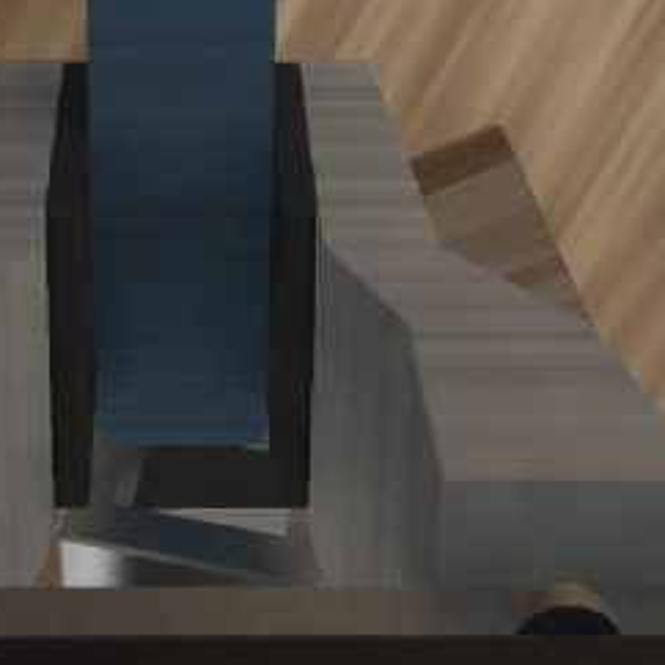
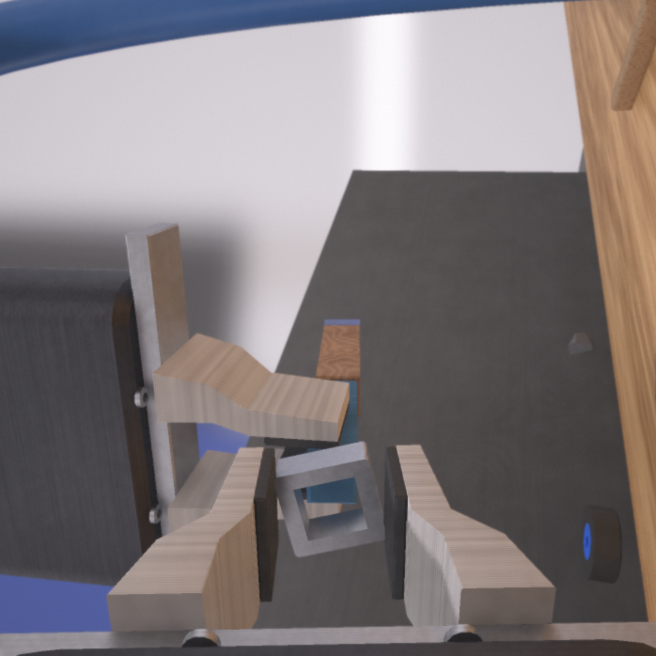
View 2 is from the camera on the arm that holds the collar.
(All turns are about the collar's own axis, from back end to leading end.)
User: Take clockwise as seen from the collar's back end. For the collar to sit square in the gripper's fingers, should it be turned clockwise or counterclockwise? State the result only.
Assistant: clockwise

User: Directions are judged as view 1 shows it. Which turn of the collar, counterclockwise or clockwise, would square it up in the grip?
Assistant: counterclockwise

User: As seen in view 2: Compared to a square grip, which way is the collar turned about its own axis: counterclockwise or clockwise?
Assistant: counterclockwise

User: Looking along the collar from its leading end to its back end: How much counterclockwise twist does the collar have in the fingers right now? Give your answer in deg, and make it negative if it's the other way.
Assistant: -12
